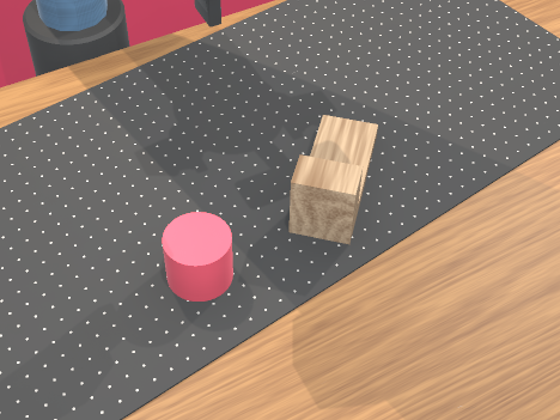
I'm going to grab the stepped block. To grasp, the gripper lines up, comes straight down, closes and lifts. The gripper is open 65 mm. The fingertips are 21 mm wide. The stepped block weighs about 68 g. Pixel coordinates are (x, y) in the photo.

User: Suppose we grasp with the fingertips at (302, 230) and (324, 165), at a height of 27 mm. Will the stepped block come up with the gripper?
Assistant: Yes.
